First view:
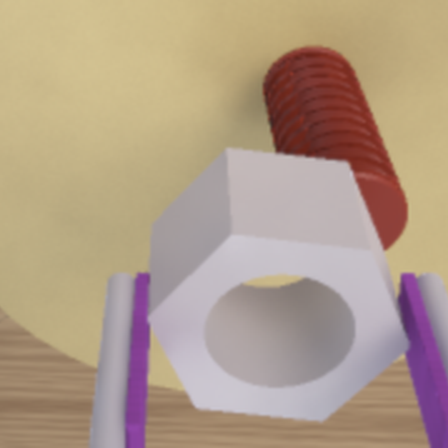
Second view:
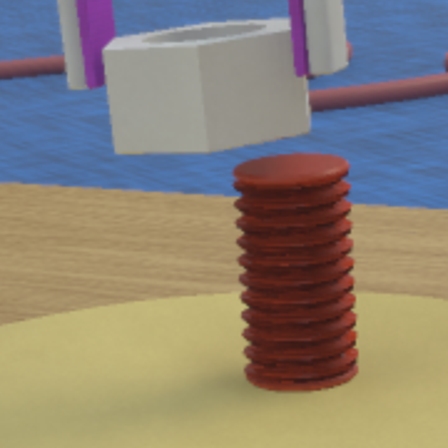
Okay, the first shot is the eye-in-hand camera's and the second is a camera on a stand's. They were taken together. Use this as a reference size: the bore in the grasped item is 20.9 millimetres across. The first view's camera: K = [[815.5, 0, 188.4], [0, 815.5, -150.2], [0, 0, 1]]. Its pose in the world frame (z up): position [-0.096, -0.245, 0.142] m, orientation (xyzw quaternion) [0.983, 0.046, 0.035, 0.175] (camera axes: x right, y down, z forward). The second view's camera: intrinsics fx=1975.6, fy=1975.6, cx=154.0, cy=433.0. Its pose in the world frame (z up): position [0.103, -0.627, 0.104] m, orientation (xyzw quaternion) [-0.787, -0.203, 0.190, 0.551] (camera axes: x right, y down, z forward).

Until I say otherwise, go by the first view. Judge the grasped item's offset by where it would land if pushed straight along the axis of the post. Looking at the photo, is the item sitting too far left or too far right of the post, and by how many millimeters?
Too far left, 13.5 mm
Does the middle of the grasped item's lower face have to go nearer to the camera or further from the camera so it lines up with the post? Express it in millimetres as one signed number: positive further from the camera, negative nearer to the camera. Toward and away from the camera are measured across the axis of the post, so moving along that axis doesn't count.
5.4
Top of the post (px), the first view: (351, 222)
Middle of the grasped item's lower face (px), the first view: (268, 236)
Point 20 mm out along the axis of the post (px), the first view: (385, 332)
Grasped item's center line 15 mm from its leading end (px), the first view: (278, 320)
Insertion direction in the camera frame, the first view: [-0.05, -0.35, 0.94]
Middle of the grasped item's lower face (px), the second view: (214, 135)
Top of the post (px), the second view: (290, 164)
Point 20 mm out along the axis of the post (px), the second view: (283, 41)
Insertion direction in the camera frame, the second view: [0.08, 0.94, 0.32]
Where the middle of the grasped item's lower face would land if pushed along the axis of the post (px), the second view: (216, 160)
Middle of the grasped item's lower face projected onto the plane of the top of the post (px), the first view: (264, 215)
